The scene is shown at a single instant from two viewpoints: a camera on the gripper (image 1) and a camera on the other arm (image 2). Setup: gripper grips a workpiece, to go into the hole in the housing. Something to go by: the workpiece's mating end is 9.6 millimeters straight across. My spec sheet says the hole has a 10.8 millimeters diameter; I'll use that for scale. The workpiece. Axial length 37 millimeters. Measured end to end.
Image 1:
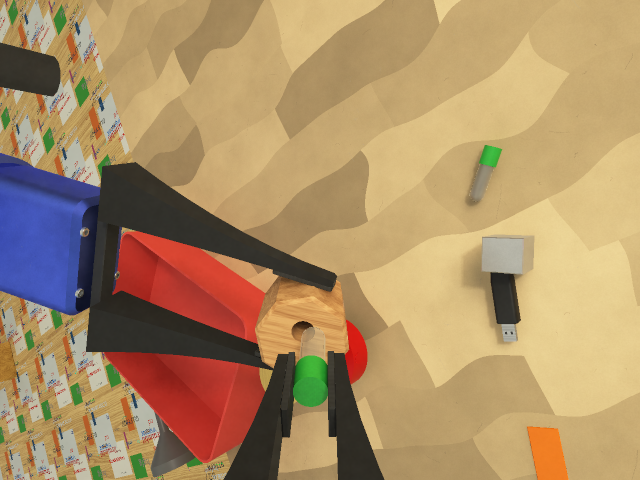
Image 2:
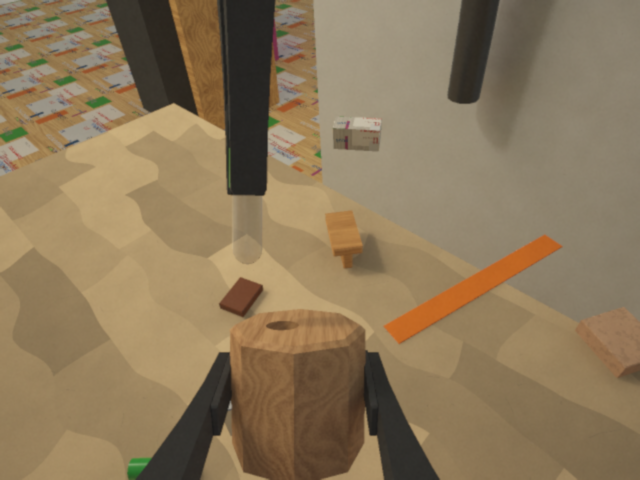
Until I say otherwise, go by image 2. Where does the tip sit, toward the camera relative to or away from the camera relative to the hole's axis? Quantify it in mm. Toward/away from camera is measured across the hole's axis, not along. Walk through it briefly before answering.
Image 2: tip at (247, 263), hole at (282, 325)
Image 1: tip at (313, 333), hole at (303, 331)
Let g be the gap along the axis, d the offset away from image 2's camera, and s the offset to the right in image 2
s ≈ -11.1 mm
In image 2 it looks 20.3 mm out along the axis: 0.96 g + 0.28 d + 0.01 s = 20.3
In image 1 it looks 4.3 mm across the axis (right is positive): 1.0 d - 0.02 s = 4.3
Solving: g = 20.1 mm, d = 4.1 mm
So: Away, 4.1 mm
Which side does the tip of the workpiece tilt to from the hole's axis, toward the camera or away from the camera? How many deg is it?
0 degrees
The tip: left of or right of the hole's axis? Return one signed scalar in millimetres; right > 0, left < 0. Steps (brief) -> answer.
Tip at (247, 263), hole at (282, 325)
Gap along the axis ≈ 20.1 mm
Pushed straight in, it lands at (248, 323)
Its miss has a component of 33.8 px left
Scale that way ≈ 3.03 px/mm
Offset = 33.8 / 3.03 = 11.2 mm
So: -11.2
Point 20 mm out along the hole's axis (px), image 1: (301, 355)
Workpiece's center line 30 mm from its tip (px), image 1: (311, 378)
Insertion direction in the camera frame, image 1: [0.00, -0.30, 0.95]
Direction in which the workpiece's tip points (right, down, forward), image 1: [0.01, -0.31, 0.95]
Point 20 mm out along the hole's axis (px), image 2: (282, 265)
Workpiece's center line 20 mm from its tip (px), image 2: (247, 203)
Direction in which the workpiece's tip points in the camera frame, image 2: [-0.01, 0.99, 0.10]
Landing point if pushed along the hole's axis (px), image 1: (314, 310)
